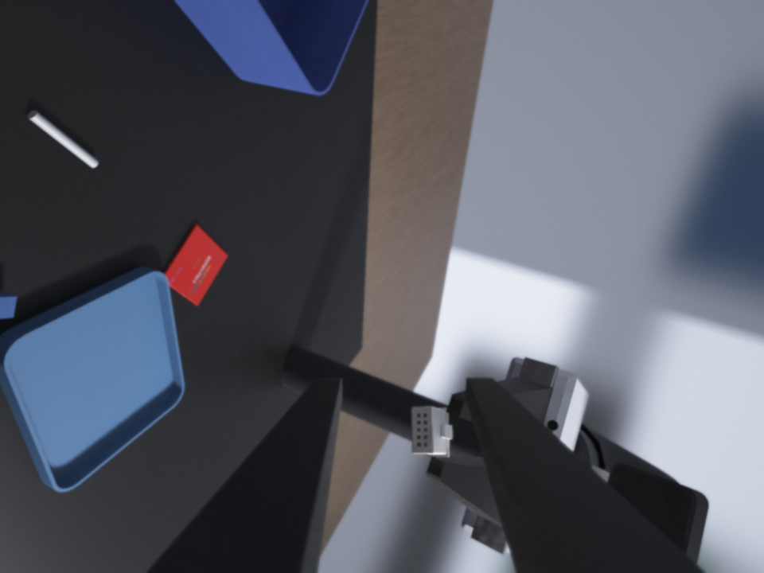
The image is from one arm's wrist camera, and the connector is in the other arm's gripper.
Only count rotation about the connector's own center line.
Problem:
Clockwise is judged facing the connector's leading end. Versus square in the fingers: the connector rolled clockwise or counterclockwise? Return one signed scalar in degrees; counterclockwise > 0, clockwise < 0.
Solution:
20.8

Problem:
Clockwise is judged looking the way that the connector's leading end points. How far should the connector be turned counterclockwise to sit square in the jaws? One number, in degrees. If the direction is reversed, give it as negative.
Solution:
20.8

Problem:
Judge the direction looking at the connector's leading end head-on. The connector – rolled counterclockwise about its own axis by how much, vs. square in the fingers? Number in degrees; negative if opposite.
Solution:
20.8

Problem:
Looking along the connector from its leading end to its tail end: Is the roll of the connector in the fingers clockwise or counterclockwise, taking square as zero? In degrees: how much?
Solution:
Counterclockwise, 20.8°
